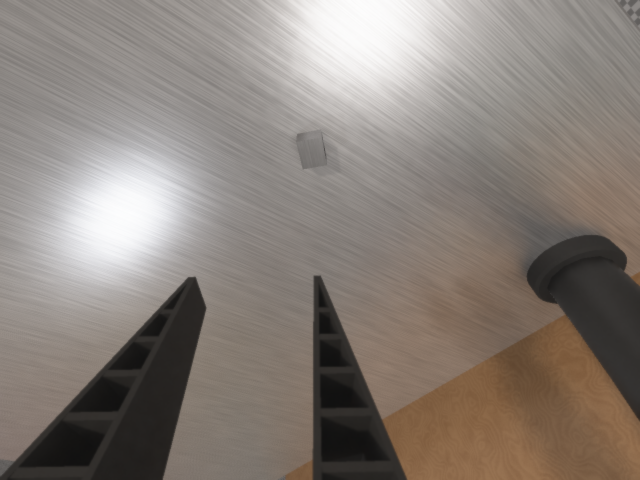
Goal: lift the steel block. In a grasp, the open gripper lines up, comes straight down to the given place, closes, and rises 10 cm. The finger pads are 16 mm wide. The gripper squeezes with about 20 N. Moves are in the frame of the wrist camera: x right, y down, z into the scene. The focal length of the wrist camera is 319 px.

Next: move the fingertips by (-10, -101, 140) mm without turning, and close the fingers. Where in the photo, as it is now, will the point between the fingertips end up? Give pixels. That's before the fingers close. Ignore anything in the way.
(279, 135)

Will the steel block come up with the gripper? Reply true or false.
false

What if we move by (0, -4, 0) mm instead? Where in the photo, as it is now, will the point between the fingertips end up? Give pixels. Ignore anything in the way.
(257, 279)

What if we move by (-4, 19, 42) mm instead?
(265, 317)

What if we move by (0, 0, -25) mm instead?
(239, 307)

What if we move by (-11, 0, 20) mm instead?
(240, 284)

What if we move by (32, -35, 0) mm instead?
(349, 190)

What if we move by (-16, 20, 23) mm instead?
(230, 332)

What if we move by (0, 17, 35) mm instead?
(272, 317)

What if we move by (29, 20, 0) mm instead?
(340, 351)
